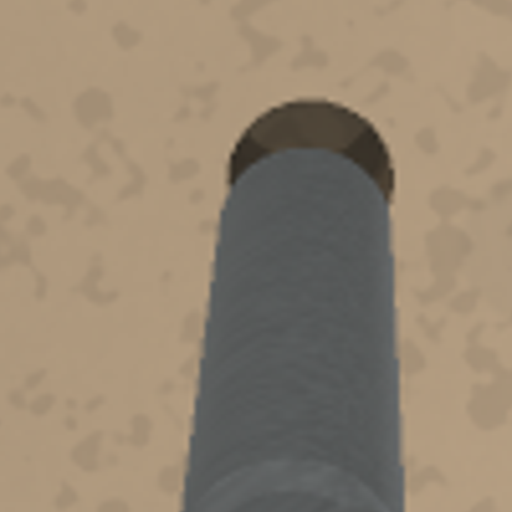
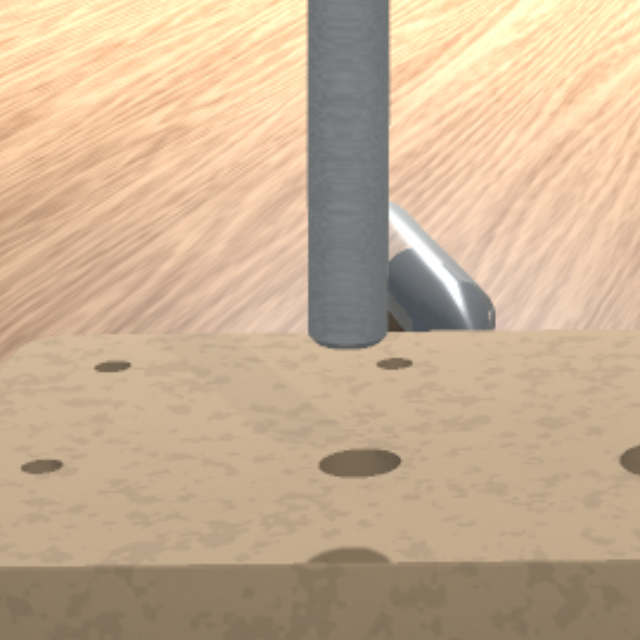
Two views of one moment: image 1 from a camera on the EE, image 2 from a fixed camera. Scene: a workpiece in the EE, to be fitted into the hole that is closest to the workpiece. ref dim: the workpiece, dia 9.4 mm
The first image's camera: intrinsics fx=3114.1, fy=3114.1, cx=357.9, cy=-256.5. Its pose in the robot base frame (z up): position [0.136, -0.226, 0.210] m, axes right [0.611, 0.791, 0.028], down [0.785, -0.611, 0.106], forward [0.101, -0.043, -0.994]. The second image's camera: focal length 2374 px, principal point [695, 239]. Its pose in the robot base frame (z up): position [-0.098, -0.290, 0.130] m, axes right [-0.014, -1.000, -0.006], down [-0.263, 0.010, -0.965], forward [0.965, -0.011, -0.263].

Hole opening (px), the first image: [310, 181]
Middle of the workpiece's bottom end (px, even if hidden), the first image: [305, 226]
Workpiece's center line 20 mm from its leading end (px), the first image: [300, 352]
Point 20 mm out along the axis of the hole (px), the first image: [315, 273]
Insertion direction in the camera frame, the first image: [-0.03, -0.11, 0.99]
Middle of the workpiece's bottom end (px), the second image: [347, 340]
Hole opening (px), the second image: [359, 463]
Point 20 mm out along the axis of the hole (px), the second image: [352, 305]
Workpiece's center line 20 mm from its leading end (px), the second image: [348, 176]
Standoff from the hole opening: 16.1 mm
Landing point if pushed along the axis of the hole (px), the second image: [353, 467]
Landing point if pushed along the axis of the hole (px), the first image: [302, 156]

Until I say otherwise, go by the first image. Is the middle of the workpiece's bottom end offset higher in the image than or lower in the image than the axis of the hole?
Higher

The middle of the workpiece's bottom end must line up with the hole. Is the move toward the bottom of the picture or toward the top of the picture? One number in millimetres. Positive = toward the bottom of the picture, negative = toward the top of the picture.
1.5

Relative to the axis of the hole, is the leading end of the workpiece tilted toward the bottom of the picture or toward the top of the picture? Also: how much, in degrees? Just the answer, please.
3° up

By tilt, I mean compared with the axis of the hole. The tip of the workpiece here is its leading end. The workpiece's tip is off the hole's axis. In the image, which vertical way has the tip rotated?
Up

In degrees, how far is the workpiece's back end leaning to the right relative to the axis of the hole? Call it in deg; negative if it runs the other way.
-1
